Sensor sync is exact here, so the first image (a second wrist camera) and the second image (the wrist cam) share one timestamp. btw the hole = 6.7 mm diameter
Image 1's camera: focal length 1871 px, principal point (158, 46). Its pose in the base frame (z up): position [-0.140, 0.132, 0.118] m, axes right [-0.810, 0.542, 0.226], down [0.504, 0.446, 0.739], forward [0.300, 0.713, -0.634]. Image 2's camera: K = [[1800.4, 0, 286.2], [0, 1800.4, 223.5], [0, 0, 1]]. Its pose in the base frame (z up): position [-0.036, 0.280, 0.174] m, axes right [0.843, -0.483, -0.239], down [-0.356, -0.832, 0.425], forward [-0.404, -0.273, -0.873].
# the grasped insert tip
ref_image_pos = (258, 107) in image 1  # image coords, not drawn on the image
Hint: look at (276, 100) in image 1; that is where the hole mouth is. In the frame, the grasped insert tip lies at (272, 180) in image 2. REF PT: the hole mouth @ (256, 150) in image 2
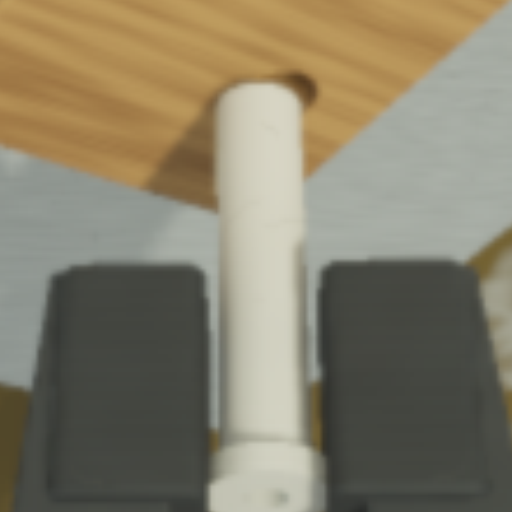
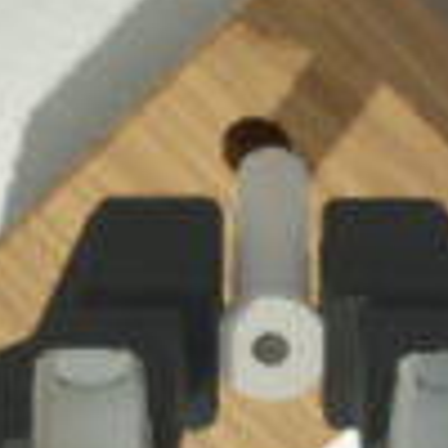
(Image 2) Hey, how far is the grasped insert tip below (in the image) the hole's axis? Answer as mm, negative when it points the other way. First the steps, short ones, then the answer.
Tip at (272, 180), hole at (256, 150)
Gap along the axis ≈ 1.8 mm
Pushed straight in, it lands at (277, 172)
Its miss has a component of 19.8 px toward the bottom of the picture
Scale that way ≈ 10.15 px/mm
Offset = 19.8 / 10.15 = 2.0 mm
=> 2.0
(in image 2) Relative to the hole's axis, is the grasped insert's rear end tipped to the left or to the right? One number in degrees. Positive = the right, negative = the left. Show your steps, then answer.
Tip at (272, 180)
30 mm back along its center line: (270, 338)
If it were straight, that would be at (173, 342)
The difference has a component of 94.7 px to the right
At about 13.04 px/mm, that's 94.7 / 13.04 = 7.3 mm
Its rear end leans asin(7.3 / 30) = 14° that way, so its tip points to the left
=> 14
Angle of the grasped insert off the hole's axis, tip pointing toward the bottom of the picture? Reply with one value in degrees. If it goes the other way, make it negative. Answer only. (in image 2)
2
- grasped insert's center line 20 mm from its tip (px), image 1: (263, 340)
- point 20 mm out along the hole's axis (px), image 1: (351, 313)
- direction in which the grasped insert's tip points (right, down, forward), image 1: [0.01, -0.79, 0.62]
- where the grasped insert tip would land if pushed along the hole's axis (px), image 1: (252, 89)
